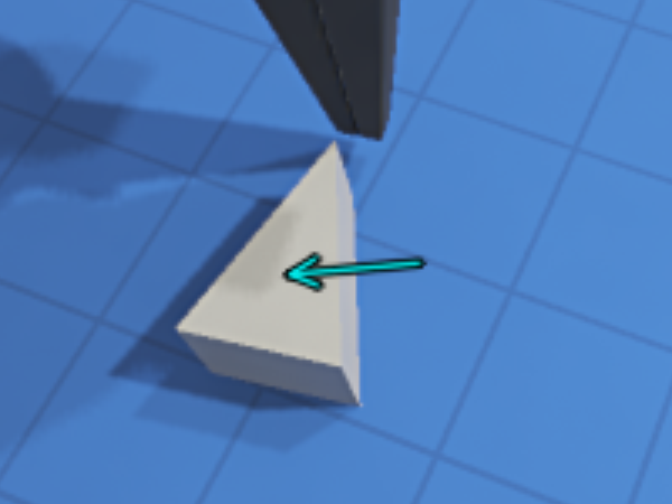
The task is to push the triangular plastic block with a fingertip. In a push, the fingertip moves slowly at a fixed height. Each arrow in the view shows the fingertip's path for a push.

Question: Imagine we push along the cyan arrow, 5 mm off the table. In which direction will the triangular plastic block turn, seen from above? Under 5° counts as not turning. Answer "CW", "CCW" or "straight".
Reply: CCW
